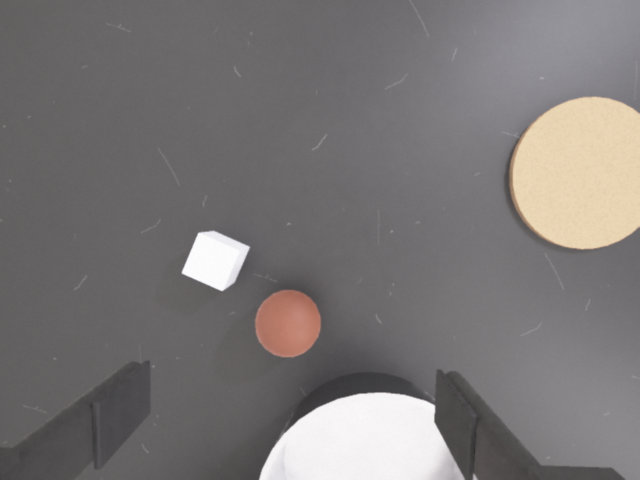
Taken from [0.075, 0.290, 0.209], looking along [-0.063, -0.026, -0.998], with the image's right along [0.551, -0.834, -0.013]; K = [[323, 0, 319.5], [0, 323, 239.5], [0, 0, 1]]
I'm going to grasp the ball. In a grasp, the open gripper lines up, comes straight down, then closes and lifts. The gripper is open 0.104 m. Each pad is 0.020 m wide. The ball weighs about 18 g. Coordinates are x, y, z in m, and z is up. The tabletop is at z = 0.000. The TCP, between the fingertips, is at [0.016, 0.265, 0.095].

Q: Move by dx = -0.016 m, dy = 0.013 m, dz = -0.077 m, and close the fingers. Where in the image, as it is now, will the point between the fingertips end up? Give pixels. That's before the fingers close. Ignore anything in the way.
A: [272, 333]

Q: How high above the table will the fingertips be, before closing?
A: 0.018 m

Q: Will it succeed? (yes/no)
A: yes
